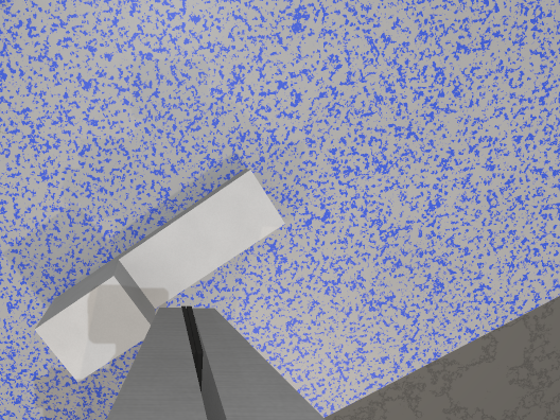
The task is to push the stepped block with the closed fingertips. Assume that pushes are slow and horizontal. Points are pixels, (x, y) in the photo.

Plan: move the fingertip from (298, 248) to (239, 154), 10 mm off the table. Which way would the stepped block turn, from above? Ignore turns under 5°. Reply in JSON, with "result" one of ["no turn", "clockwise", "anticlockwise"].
{"result": "anticlockwise"}
